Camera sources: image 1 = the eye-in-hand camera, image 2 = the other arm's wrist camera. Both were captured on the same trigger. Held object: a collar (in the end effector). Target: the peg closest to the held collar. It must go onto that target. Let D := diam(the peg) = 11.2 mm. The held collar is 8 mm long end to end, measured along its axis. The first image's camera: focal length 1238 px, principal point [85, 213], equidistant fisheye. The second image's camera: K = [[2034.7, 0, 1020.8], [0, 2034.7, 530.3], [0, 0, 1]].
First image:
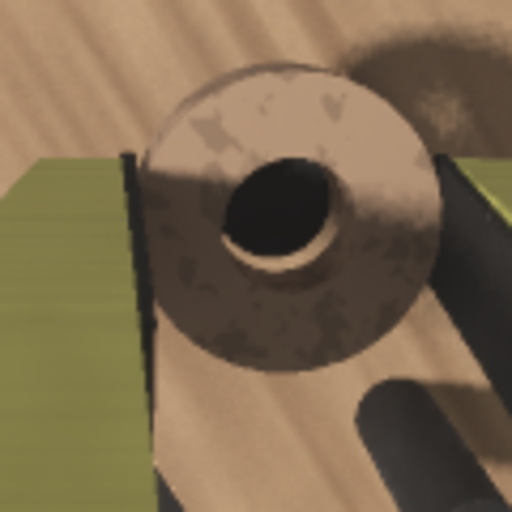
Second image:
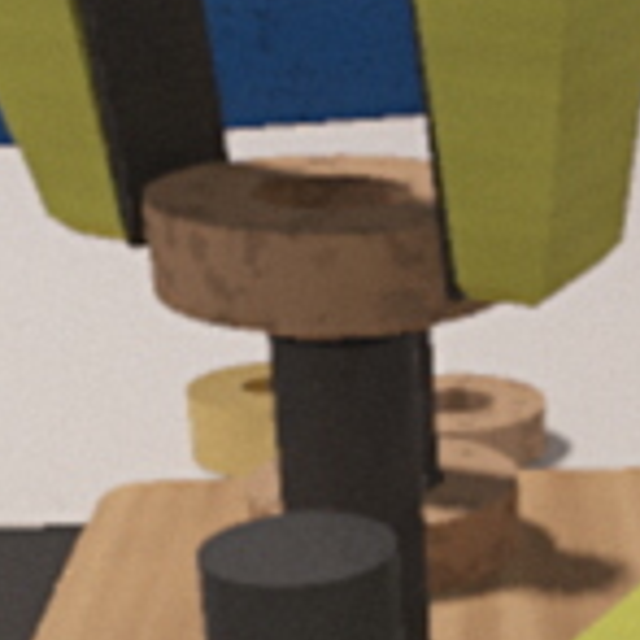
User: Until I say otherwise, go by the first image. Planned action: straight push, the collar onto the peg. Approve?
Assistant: Yes. It's lined up and straight, so slide it straight on.
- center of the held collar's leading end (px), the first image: [278, 207]
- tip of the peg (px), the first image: [273, 201]
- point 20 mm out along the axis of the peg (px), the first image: [310, 255]
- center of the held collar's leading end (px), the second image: [340, 286]
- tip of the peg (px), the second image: [341, 326]
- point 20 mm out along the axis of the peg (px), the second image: [324, 70]
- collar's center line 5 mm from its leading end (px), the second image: [335, 224]
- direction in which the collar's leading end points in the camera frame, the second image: [-0.06, 0.92, 0.38]
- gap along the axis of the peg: 3.2 mm
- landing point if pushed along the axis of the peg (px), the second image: [342, 326]
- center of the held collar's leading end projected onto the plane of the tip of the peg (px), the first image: [273, 199]
